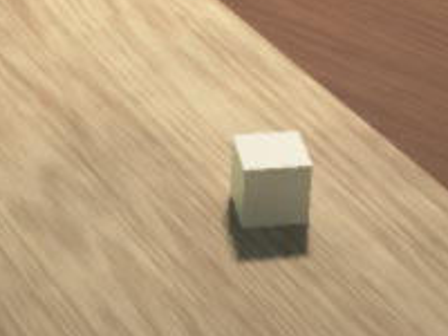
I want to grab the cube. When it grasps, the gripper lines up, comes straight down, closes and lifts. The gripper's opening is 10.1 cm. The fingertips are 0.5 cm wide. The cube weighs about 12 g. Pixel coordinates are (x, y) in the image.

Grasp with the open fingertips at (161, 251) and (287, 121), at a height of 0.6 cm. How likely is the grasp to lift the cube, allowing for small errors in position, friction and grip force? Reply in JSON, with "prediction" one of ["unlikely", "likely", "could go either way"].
{"prediction": "unlikely"}
